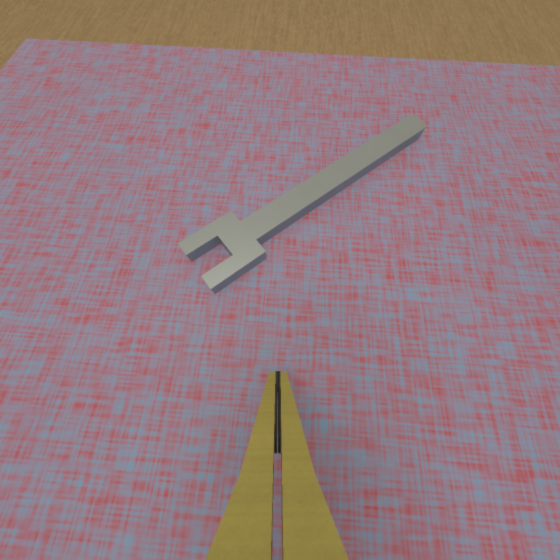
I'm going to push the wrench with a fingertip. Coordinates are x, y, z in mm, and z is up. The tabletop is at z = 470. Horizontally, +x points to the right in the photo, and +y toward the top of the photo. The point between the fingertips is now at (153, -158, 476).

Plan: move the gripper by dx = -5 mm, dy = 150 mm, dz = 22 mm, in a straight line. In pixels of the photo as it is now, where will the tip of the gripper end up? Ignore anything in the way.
(271, 147)

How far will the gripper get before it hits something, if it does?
All the way
